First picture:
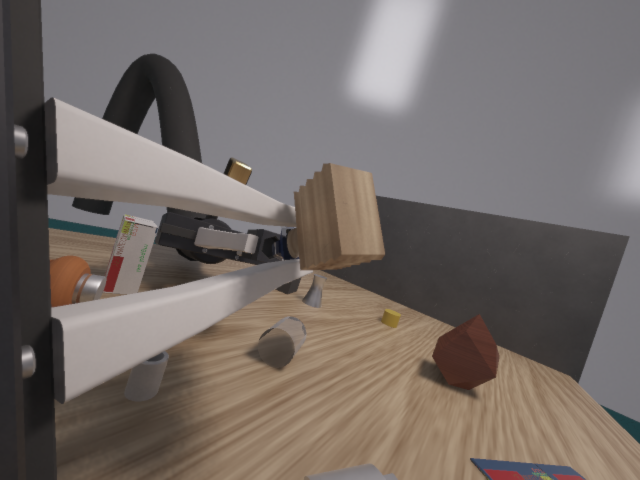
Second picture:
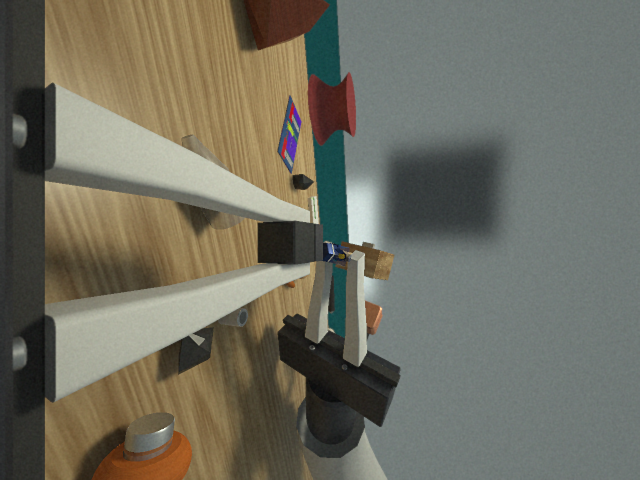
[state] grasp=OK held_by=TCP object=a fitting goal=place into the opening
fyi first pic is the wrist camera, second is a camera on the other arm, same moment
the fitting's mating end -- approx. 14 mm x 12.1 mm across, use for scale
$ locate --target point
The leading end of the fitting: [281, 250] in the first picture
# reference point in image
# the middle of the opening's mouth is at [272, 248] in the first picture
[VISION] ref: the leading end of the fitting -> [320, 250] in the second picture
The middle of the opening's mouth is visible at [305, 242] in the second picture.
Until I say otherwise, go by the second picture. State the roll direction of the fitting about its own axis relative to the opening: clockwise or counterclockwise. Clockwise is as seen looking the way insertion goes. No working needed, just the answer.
Counterclockwise
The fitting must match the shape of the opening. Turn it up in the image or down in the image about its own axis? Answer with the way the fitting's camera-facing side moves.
Up
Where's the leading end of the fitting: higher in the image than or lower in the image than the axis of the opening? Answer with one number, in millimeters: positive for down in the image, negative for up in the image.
+5.3
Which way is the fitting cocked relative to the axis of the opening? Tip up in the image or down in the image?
Up
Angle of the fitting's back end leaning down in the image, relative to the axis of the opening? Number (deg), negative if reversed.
+10
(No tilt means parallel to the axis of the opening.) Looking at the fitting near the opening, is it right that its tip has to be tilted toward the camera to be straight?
Yes
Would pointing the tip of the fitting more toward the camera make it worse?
No
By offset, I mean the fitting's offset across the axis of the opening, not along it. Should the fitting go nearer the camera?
Yes
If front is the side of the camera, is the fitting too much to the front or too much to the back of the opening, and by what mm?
Too much to the back, 1.8 mm.
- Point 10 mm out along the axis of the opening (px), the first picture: [279, 248]
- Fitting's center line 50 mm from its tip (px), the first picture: [324, 227]
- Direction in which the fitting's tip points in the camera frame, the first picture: [-0.51, 0.23, 0.83]
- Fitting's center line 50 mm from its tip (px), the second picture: [360, 259]
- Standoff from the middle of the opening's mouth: 21.9 mm
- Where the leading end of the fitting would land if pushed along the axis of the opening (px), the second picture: [303, 252]
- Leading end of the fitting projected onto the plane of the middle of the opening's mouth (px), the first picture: [265, 248]
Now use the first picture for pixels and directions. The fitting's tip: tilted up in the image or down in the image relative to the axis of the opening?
Down
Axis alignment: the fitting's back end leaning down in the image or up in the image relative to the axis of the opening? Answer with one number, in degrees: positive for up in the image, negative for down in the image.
+15
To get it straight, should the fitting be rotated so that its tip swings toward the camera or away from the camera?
Toward the camera
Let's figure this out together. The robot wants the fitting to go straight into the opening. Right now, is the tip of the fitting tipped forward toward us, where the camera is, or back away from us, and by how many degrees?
Back away from us, 8 degrees.
